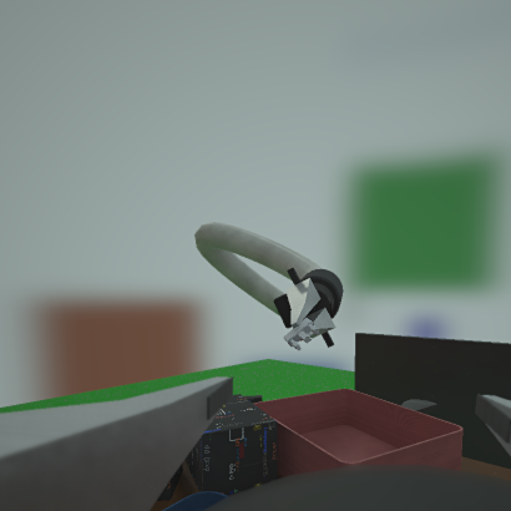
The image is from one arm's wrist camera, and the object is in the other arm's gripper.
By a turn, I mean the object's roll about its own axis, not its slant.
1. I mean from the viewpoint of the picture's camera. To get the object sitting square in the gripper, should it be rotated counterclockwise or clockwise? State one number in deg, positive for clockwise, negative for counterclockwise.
+10.8

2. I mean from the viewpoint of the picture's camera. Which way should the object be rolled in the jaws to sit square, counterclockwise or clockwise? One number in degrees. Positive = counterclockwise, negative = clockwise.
-10.8
